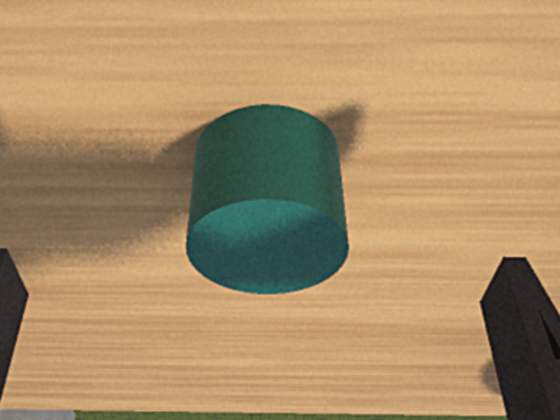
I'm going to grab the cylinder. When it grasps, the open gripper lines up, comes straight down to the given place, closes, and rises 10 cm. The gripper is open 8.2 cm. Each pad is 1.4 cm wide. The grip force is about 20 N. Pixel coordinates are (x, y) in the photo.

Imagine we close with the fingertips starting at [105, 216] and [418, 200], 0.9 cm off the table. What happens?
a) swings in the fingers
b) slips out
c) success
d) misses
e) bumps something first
c
